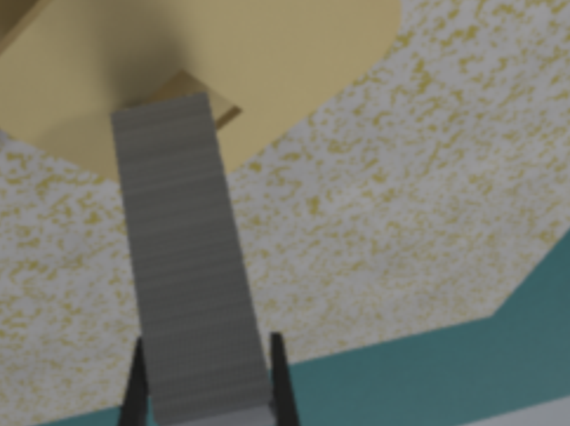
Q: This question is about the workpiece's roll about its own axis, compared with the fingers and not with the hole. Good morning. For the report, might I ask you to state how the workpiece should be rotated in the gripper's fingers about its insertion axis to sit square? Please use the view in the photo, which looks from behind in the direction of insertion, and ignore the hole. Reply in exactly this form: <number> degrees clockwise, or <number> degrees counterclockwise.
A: 6 degrees clockwise
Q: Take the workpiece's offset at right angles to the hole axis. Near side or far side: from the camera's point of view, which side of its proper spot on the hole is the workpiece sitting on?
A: Near side
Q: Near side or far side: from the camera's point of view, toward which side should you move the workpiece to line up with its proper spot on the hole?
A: Far side
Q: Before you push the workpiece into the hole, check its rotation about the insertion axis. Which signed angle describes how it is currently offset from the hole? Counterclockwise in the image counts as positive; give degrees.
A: -31°
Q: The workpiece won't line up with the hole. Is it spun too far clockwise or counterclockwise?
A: It's spun 31° too far clockwise.
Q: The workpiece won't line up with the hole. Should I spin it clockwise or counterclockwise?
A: Spin it 31° counterclockwise.
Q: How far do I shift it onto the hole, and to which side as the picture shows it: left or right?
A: 3.5 mm to the right
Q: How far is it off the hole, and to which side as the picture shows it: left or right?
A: 3.5 mm to the left
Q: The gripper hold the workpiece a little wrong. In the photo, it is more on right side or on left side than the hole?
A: Left side
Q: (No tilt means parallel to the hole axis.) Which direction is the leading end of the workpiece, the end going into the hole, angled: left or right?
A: right
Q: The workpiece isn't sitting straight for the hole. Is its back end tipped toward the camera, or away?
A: Away
